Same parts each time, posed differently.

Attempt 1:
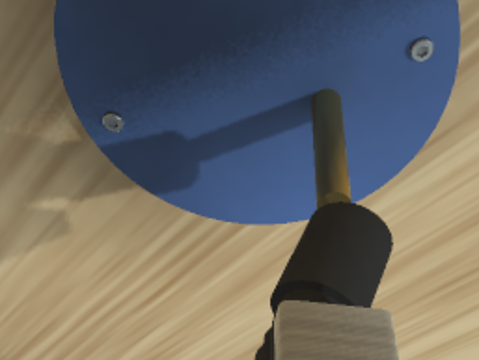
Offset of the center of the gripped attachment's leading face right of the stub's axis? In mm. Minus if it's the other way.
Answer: 2.4
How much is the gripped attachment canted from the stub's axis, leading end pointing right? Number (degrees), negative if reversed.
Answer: 20
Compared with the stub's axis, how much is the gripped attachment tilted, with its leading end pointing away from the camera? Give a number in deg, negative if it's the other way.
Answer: 7
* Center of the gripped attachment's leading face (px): [350, 236]

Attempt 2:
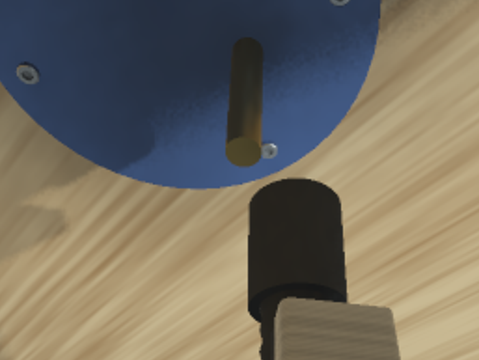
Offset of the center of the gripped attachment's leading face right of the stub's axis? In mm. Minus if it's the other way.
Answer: 9.2
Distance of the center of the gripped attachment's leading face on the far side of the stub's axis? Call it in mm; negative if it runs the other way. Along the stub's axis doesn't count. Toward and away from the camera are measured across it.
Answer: 1.9
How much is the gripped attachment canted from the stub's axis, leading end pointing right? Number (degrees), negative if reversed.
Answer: -1
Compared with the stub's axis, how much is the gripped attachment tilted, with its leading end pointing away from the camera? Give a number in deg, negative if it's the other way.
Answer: -8
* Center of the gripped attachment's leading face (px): [294, 207]

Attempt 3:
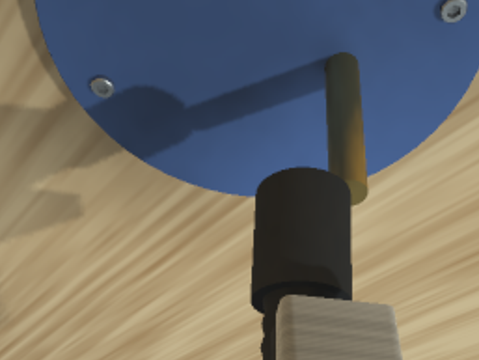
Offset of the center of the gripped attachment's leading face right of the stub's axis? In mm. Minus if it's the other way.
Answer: -7.7
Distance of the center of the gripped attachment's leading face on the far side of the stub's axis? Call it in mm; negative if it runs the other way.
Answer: -1.5
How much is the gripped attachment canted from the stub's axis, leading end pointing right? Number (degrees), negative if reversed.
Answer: 2
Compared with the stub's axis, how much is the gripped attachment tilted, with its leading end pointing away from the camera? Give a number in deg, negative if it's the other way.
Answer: -7
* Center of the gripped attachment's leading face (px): [303, 195]

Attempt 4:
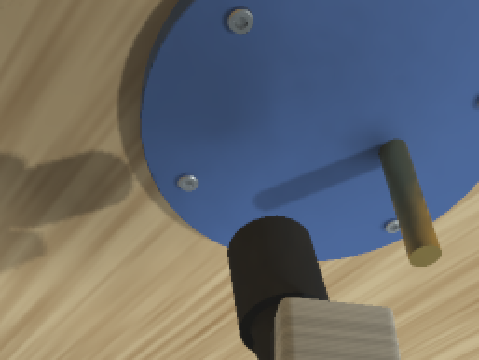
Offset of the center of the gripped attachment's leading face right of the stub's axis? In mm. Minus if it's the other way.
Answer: -29.0
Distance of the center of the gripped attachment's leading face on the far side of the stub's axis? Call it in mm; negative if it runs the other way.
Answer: -14.9
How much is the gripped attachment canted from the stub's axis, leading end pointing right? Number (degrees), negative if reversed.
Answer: -5
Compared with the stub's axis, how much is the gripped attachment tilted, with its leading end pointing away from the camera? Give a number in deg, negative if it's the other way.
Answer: 7
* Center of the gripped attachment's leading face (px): [269, 249]

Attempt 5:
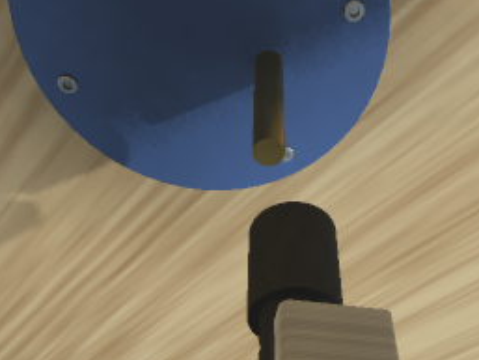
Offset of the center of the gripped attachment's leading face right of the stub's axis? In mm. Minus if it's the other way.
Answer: 4.4
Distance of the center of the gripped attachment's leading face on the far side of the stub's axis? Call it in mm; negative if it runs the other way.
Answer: 1.6
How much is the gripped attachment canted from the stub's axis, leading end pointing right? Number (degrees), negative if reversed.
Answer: 0
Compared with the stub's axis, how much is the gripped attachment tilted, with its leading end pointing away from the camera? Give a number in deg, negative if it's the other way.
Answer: 1
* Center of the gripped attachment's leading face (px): [292, 234]
